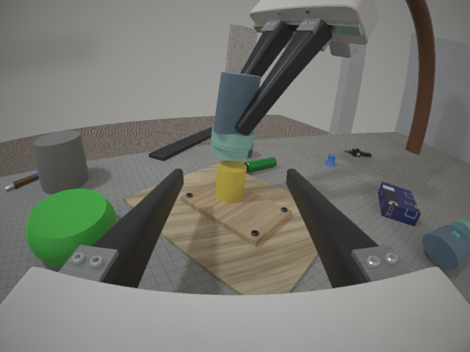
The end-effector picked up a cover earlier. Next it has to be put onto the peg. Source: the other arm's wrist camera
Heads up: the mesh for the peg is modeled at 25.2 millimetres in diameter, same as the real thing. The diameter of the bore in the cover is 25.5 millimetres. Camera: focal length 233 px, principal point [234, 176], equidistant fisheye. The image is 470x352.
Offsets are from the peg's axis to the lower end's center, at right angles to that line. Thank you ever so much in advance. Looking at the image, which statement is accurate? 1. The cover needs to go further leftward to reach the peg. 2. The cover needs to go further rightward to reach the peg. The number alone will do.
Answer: 2
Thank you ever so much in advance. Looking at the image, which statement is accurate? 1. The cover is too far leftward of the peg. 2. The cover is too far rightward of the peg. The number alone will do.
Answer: 1
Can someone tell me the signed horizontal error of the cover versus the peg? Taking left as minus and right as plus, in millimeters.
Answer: -2.9 mm
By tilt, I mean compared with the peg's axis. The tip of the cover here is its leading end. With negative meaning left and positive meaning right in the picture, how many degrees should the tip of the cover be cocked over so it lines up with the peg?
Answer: 3.3°
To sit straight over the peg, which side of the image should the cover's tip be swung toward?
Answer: Right
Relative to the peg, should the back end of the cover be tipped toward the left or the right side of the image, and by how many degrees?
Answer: Toward the left side, 3.3 degrees
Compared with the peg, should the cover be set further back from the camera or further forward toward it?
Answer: Further forward
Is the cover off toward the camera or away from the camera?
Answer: away from the camera
